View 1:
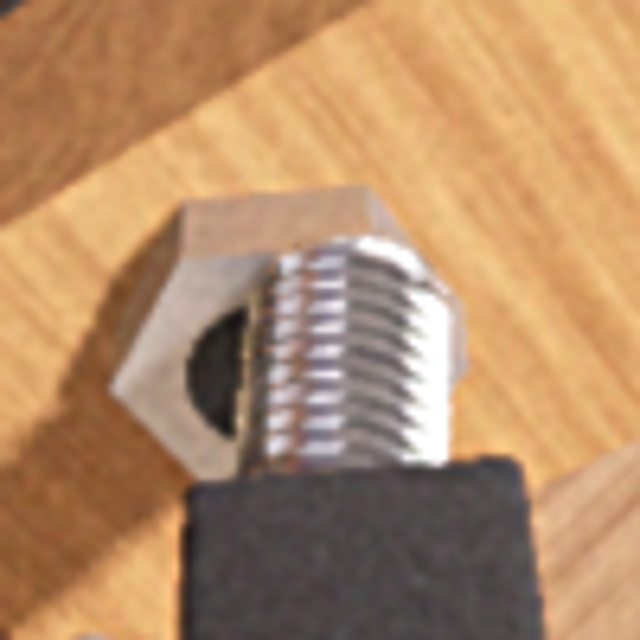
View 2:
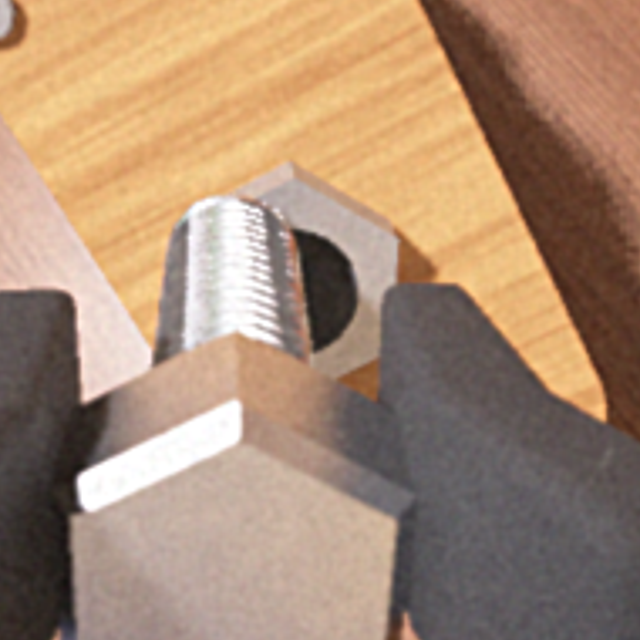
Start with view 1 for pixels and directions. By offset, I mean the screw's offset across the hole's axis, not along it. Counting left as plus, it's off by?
-5.1 mm
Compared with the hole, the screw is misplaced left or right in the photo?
Right
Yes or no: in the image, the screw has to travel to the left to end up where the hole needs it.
Yes
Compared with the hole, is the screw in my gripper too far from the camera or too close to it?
It's too close to the camera.
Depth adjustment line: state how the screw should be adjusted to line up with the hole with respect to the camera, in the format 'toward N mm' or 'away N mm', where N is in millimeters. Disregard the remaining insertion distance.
away 7.3 mm
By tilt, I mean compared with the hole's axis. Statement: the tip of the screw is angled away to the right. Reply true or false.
true
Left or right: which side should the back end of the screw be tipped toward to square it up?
Right
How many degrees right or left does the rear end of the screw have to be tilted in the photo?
4° right.
